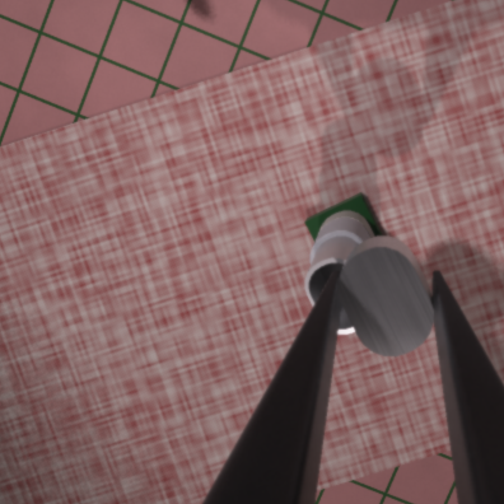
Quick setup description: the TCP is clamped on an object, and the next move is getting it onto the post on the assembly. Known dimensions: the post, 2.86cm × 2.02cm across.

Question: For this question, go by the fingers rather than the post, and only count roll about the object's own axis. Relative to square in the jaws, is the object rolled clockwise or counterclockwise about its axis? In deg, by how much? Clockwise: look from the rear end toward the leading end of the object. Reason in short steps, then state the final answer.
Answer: Across its leading end, its midline runs from (354, 301) to (420, 268)
Square in the fingers, that would run from (350, 284) to (425, 285)
So it's rolled about 27° counterclockwise
Final answer: counterclockwise, 27°
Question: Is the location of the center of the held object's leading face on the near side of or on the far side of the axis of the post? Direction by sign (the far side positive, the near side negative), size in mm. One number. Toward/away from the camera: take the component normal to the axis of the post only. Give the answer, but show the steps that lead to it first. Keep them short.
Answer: Leading end at (387, 285), post at (338, 296)
Gap along the axis ≈ 6.4 mm
Pushed straight on, it lands at (387, 276)
Its miss has a component of 24.8 px to the near side
Scale that way ≈ 2.71 px/mm
Offset = 24.8 / 2.71 = 9.2 mm
Final answer: -9.2
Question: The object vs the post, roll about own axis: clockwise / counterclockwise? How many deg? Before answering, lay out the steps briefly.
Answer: Across its leading end, its midline runs from (354, 301) to (420, 268)
Matched to the post, that would run from (354, 301) to (421, 269)
So it's rolled about 1° counterclockwise
Final answer: counterclockwise, 1°
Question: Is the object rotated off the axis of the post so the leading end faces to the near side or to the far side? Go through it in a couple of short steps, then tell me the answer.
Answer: If it were straight, the object would be seen about 26° from end-on
It's seen about 20° from end-on
Its rear end leans 26 - 20 = 6° to the near side, so its leading end points to the far side
Final answer: far side
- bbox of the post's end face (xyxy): [304, 257, 372, 334]
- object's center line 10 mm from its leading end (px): (386, 296)
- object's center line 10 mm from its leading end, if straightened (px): (387, 299)
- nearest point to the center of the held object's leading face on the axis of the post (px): (336, 305)
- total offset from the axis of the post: 19.1 mm
